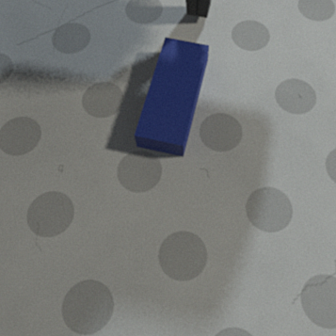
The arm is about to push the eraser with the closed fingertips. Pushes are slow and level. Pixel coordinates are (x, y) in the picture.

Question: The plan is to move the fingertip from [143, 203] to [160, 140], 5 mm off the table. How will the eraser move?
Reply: It slides along with almost no turn.
